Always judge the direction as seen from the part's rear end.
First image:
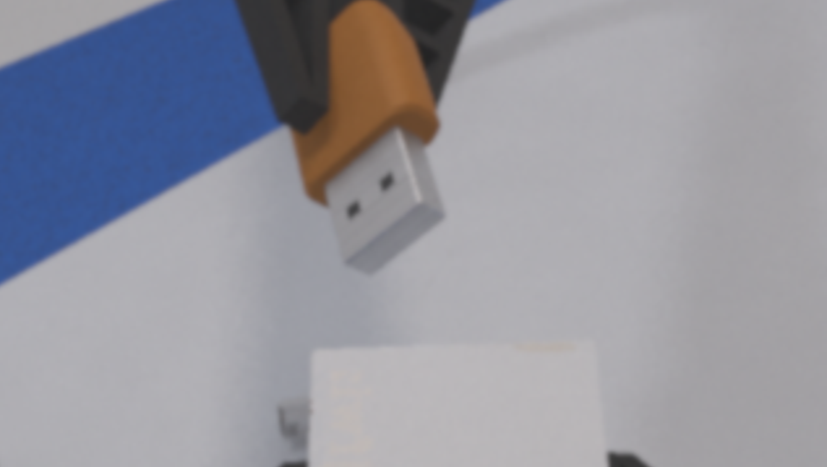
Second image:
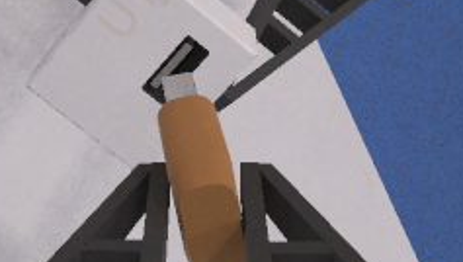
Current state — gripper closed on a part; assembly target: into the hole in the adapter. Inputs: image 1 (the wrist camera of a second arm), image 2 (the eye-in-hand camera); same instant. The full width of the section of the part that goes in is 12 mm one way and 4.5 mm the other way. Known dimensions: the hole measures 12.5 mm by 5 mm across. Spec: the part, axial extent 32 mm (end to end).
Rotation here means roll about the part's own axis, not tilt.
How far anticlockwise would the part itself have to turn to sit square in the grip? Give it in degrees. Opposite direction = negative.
-9
